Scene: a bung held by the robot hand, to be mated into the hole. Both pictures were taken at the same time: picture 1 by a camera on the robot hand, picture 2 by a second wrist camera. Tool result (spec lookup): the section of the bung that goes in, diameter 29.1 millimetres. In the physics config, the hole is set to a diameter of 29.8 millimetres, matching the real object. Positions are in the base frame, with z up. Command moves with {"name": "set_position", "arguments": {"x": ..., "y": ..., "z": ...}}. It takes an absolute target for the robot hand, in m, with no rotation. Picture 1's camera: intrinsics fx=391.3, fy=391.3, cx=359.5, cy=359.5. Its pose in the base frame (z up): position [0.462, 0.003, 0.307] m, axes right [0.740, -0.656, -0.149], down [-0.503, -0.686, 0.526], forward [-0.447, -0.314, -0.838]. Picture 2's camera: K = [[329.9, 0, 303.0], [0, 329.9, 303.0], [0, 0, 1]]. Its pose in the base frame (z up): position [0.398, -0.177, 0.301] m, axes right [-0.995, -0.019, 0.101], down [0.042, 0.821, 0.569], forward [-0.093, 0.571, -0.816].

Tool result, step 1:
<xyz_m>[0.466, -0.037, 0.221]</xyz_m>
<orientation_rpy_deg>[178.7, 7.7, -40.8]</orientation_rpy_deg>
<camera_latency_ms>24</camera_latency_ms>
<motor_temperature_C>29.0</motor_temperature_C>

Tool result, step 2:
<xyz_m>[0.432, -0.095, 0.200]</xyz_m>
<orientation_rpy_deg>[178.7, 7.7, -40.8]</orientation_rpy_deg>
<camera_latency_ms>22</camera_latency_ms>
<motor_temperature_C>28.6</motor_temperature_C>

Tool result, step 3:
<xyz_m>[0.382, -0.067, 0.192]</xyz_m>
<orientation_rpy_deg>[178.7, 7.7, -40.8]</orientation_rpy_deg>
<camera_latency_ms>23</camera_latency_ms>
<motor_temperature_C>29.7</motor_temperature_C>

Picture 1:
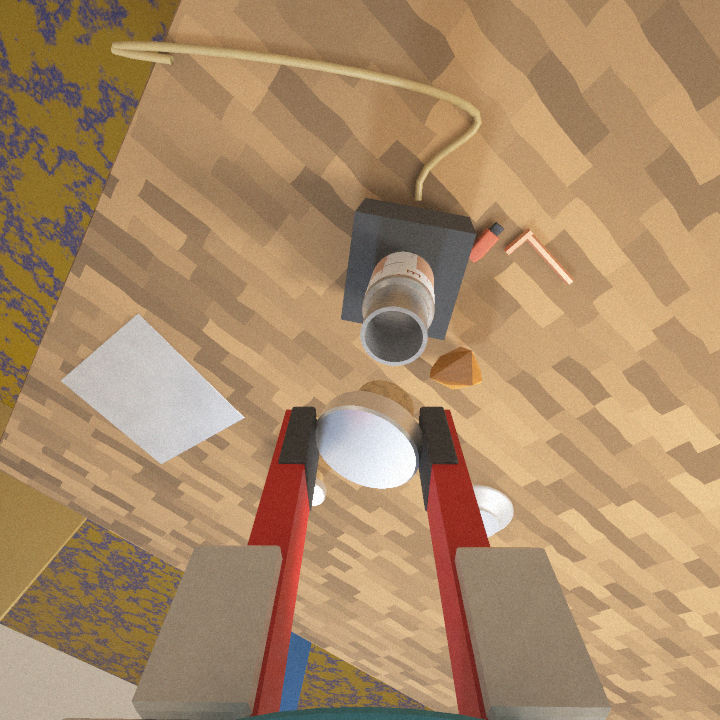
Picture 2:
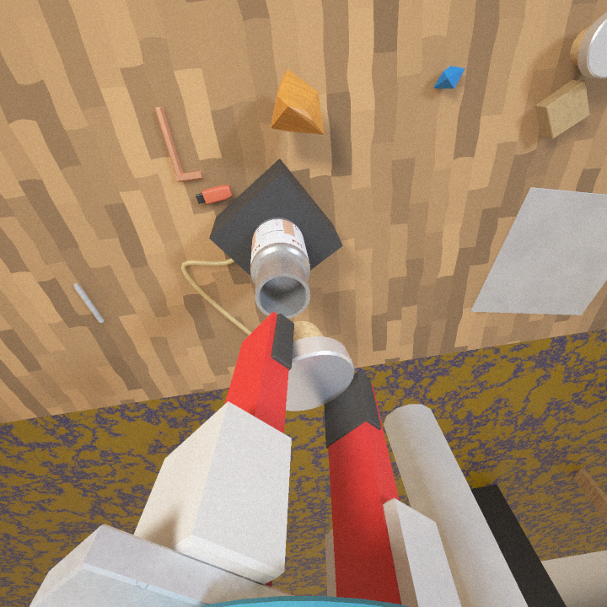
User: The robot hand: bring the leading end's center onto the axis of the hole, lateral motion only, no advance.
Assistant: {"name": "set_position", "arguments": {"x": 0.386, "y": -0.062, "z": 0.192}}
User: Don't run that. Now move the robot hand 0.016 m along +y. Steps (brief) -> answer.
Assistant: Now at [0.382, -0.067, 0.192]
Move by [0.000, 0.016, 0.000]
x: 0.382 + 0.000 = 0.382
y: -0.067 + 0.016 = -0.051
z: 0.192 + 0.000 = 0.192
Answer: {"name": "set_position", "arguments": {"x": 0.382, "y": -0.051, "z": 0.192}}
